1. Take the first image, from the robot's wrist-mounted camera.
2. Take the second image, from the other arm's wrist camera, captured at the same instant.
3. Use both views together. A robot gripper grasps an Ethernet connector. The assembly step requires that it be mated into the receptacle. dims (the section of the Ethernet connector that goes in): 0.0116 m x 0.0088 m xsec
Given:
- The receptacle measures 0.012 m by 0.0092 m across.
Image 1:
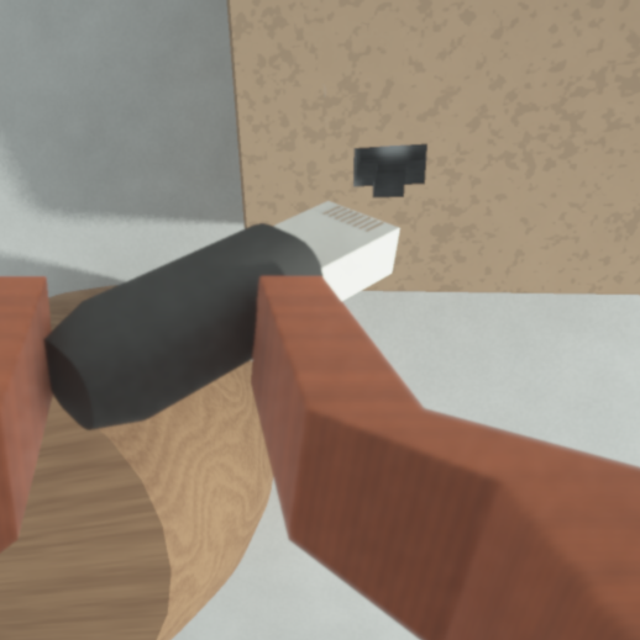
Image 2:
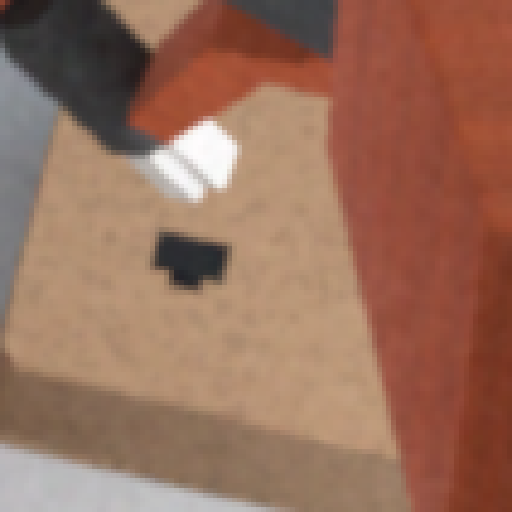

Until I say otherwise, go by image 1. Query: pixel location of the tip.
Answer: (360, 235)
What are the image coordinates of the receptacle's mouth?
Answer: (389, 165)
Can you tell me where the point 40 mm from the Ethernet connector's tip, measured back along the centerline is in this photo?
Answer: (122, 356)
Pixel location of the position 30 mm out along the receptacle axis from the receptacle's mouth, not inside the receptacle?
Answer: (380, 228)
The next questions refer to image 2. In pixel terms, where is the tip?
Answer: (196, 166)
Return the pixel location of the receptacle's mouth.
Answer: (190, 256)
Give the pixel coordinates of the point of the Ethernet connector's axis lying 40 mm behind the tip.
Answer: (52, 25)
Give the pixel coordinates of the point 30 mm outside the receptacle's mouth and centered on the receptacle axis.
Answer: (210, 178)
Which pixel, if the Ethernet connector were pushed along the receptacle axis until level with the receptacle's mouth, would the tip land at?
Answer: (176, 252)
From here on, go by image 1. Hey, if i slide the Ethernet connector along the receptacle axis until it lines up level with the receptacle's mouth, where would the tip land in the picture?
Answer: (374, 166)
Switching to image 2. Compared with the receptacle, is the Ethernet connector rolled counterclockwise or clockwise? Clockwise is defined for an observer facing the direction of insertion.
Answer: clockwise
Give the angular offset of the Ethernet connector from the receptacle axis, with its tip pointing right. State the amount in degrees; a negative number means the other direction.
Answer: 34
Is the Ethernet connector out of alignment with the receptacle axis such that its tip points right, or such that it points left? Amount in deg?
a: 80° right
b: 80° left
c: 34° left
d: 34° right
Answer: d
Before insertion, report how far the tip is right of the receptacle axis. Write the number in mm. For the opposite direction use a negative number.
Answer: -2.4
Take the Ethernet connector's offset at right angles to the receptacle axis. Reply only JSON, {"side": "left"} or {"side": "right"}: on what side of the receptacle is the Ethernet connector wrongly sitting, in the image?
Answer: {"side": "left"}
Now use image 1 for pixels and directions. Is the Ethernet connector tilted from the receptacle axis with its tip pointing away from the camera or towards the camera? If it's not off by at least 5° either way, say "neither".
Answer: towards
